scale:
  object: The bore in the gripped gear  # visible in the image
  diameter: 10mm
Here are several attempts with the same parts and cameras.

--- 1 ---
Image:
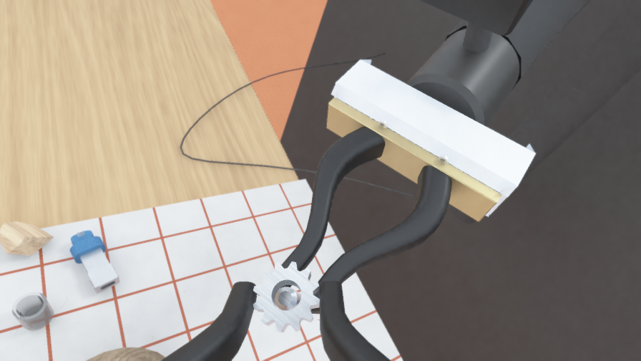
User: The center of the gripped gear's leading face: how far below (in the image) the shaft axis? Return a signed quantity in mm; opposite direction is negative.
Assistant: 0.5

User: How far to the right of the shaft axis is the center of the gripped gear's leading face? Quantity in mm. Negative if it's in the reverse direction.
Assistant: 1.9

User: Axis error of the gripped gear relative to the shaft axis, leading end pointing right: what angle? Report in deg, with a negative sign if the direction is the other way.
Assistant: -5

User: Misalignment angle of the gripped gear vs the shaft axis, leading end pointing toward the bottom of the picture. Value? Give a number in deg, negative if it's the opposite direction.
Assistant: 4

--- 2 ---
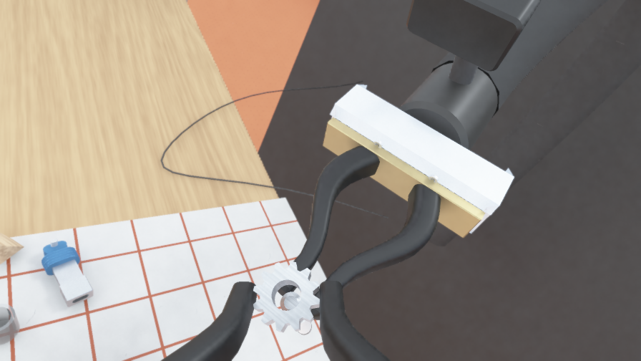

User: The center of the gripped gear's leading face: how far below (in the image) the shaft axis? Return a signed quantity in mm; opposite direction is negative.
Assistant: 0.0

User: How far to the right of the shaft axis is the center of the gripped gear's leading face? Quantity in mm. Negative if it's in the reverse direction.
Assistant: 0.0

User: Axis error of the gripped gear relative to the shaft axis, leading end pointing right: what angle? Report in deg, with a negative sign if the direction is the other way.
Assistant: 0

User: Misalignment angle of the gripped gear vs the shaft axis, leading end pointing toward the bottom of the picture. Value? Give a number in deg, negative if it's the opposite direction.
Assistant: 0

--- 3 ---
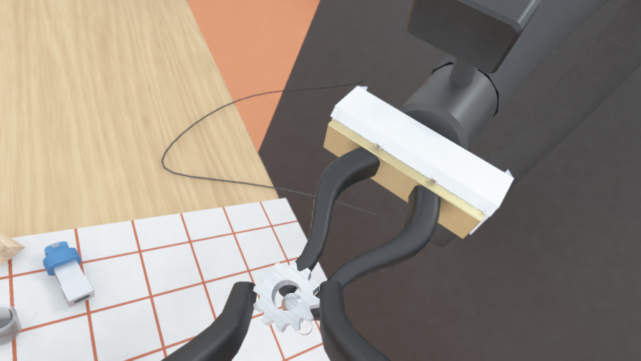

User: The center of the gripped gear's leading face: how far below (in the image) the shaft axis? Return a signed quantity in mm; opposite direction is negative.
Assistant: -0.2

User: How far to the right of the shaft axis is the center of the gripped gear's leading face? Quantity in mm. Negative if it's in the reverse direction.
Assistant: -0.3

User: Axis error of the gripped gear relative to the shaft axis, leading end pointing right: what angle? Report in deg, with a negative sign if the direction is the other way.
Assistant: 0

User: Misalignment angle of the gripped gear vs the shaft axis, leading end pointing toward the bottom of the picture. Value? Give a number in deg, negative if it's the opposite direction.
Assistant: 0

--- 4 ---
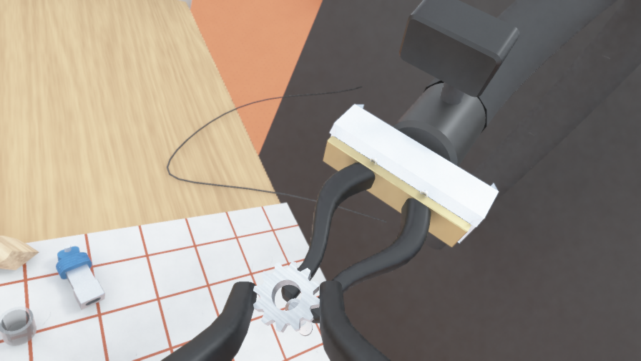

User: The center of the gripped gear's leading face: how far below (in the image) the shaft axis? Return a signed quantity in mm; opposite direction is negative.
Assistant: 0.0

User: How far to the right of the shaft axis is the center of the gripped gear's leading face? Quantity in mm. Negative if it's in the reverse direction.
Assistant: -0.3

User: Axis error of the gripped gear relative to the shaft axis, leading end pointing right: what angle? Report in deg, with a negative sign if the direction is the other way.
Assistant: 0

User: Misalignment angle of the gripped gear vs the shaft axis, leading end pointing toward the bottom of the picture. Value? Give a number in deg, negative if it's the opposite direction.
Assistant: 0

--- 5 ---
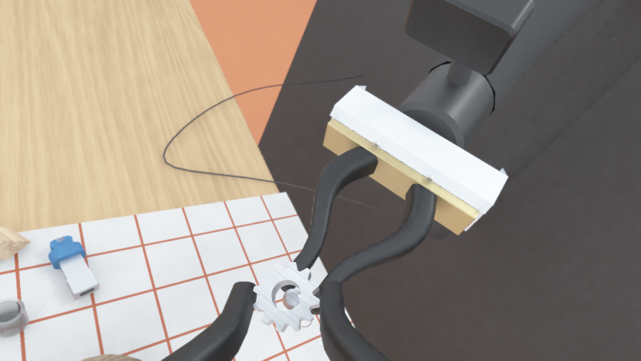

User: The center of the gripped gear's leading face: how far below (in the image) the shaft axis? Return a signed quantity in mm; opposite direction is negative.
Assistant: 2.0

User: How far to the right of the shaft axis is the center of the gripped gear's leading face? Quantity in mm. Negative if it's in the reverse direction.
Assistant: 0.0

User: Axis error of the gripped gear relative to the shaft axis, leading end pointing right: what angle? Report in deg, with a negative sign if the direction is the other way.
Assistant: 1

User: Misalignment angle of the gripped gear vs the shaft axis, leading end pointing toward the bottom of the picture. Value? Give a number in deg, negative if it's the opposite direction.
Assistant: 1
